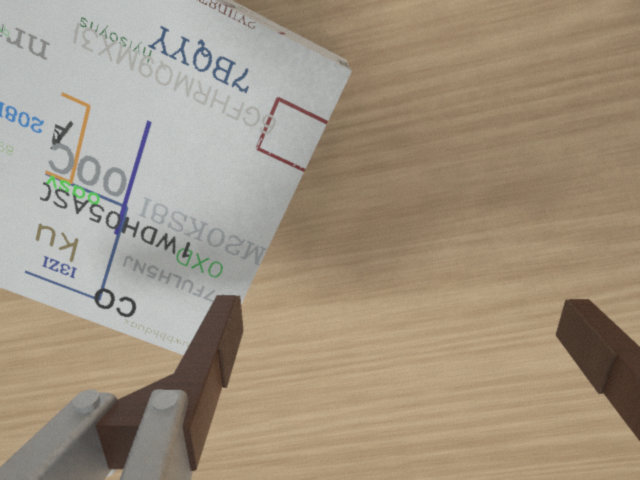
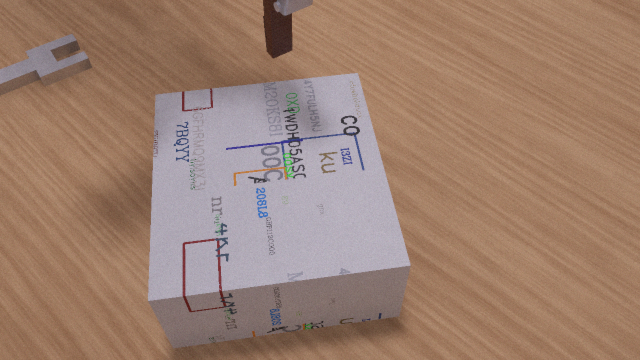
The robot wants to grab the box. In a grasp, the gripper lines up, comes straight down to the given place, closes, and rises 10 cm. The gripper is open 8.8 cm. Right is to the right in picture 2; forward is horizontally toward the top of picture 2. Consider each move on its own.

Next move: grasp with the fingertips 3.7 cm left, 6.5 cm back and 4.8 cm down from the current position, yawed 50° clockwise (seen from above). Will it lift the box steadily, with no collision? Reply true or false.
false

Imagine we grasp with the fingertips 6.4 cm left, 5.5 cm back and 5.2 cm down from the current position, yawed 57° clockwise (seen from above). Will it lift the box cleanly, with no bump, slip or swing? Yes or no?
No
